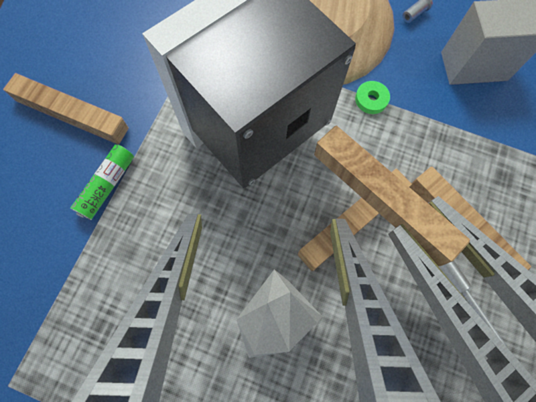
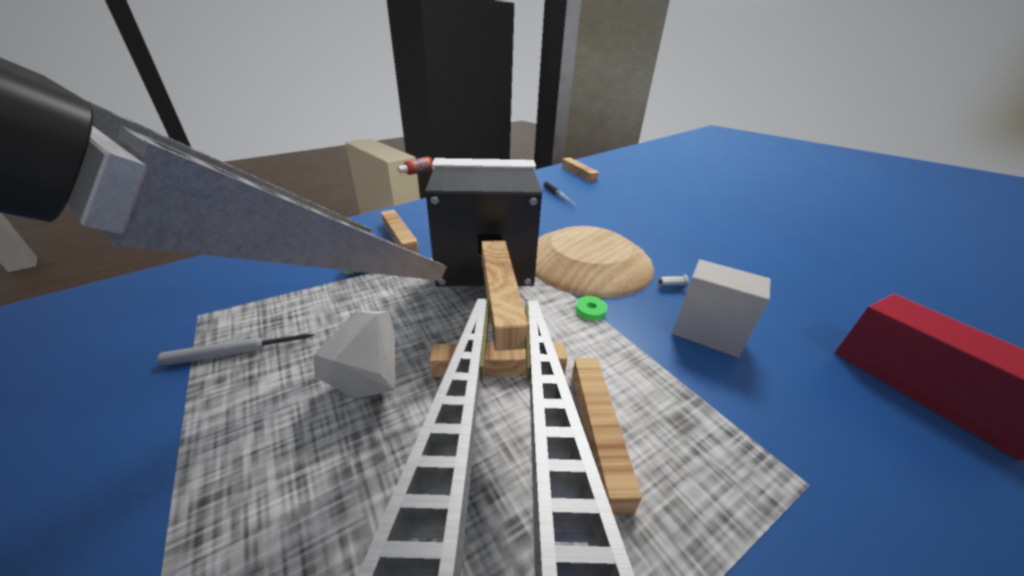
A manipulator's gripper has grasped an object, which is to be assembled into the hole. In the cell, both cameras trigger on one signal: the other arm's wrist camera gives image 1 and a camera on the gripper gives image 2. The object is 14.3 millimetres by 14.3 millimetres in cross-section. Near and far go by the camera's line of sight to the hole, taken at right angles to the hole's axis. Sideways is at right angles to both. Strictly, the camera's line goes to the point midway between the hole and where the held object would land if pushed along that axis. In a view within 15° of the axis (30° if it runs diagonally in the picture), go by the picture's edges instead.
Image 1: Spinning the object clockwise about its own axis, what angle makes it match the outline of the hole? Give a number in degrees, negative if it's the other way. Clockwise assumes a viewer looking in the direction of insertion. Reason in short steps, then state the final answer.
Across its tip, its midline runs from (315, 147) to (332, 132)
Matched to the hole, that would run from (315, 147) to (332, 132)
So it's rolled about 0°
Answer: 0
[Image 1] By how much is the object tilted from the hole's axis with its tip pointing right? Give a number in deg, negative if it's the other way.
-4
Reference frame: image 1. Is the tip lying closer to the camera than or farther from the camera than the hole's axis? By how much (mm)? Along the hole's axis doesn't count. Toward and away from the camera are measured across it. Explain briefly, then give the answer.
Image 1: tip at (324, 139), hole at (298, 124)
Image 2: tip at (493, 251), hole at (489, 245)
Let g be the gap along the axis, d the offset away from image 1's camera, and s the offset to the right in image 1
s ≈ 4.0 mm
In image 1 it looks 15.4 mm out along the axis: 0.95 g + 0.31 d = 15.4
In image 2 it looks 3.7 mm out along the axis: 0.47 g + 0.82 d - 0.34 s = 3.7
Solving: g = 17.5 mm, d = -3.8 mm
Answer: 3.8 mm closer
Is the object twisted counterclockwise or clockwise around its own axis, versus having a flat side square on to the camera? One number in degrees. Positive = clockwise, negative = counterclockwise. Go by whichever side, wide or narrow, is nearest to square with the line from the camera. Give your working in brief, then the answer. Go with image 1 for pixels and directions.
Across its tip, its midline runs from (315, 147) to (332, 132)
Square to the camera, that would run from (315, 149) to (332, 130)
So it's rolled about 25° clockwise
Answer: +25
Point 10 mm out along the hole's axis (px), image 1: (310, 136)
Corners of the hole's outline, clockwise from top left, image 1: (288, 125), (310, 108), (307, 123), (286, 139)
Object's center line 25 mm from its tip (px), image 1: (360, 171)
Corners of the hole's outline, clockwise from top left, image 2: (477, 234), (501, 234), (500, 255), (478, 255)
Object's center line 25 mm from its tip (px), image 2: (497, 270)
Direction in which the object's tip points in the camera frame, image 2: [-0.14, -0.54, 0.83]
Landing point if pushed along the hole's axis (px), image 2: (492, 238)
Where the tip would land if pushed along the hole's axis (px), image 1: (302, 117)
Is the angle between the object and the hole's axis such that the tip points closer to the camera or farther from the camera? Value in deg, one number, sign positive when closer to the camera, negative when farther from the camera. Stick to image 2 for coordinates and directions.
-1
